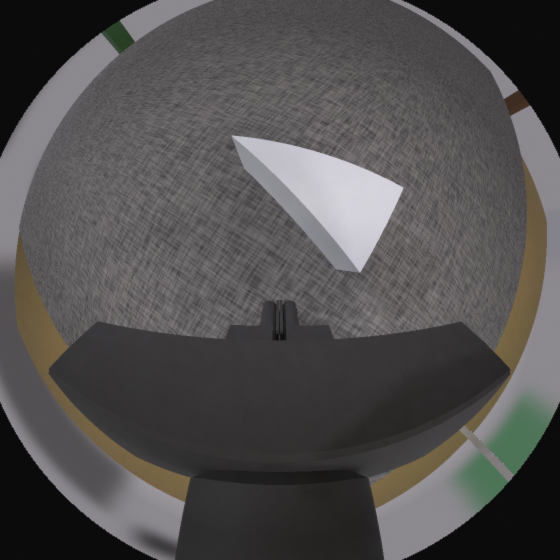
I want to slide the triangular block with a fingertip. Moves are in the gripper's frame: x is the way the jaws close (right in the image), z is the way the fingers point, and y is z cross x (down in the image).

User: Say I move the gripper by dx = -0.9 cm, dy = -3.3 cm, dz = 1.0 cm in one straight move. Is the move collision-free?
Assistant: Yes.

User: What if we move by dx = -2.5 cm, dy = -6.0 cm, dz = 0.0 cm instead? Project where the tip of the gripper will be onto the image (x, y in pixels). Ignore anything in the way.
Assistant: [229, 200]
